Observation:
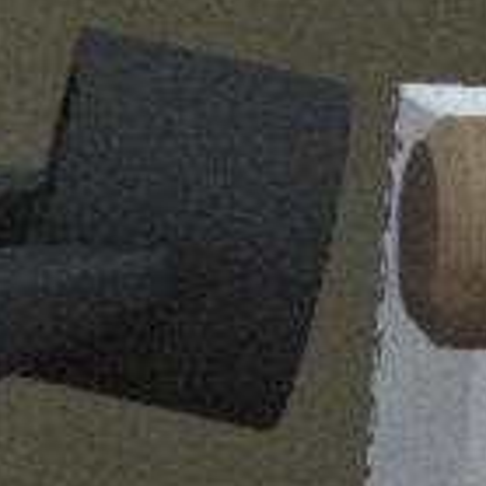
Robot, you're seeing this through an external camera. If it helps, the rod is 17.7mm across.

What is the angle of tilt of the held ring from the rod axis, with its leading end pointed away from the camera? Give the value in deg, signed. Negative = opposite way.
-7
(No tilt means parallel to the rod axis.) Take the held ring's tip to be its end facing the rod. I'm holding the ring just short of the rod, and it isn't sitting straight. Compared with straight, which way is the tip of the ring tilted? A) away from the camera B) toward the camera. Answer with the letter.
B
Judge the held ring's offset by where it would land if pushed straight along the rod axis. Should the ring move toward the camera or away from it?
toward
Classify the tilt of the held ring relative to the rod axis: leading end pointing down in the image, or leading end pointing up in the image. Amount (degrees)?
10° down
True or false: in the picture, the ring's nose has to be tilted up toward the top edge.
True
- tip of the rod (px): [417, 229]
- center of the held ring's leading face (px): [309, 257]
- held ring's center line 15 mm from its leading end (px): [116, 214]
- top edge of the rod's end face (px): [420, 139]
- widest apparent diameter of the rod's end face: 180 px
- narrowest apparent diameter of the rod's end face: 42 px
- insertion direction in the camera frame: [1.00, 0.05, 0.04]
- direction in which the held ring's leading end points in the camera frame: [0.97, 0.22, -0.08]
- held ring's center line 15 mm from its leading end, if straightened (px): [114, 248]
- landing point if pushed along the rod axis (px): [402, 262]
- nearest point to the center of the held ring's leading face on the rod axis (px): [323, 225]
